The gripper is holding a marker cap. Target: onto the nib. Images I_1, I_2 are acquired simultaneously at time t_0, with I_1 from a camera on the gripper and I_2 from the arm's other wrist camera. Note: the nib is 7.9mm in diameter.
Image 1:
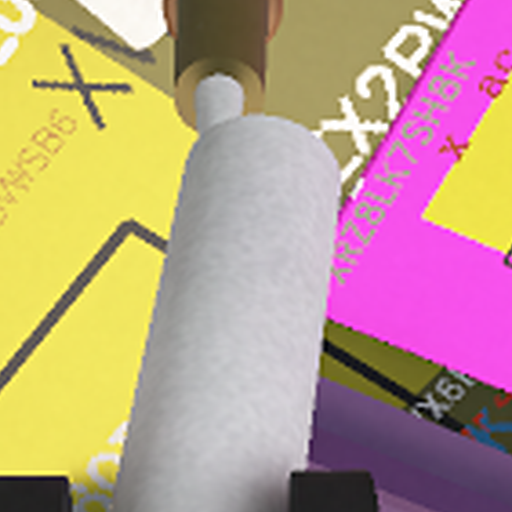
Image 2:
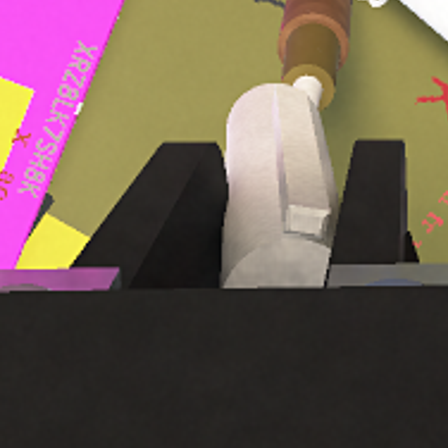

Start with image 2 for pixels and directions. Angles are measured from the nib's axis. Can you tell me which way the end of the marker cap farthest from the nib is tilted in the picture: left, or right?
Right

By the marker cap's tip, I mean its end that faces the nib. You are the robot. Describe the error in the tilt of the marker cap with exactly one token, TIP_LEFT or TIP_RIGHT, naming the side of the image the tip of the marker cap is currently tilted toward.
TIP_LEFT

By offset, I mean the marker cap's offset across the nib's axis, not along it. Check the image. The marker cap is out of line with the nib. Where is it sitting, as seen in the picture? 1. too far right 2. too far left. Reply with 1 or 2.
2

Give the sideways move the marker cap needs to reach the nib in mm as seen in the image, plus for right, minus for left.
+3.3 mm

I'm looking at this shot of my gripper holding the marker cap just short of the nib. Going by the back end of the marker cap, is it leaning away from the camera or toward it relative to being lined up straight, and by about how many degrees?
Toward the camera, 8.7°

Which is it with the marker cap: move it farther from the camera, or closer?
Move it closer to the camera, 0.7 mm.

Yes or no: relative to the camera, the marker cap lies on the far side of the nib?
Yes
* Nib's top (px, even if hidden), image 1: [216, 164]
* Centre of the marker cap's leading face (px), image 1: [262, 177]
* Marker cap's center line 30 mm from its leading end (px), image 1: [212, 470]
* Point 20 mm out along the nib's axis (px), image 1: [210, 314]
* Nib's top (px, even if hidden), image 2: [303, 120]
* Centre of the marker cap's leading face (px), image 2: [274, 128]
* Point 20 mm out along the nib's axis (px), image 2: [293, 191]
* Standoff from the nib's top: 2.0 mm
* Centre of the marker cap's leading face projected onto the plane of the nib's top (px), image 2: [275, 121]
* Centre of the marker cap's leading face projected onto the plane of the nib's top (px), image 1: [262, 164]
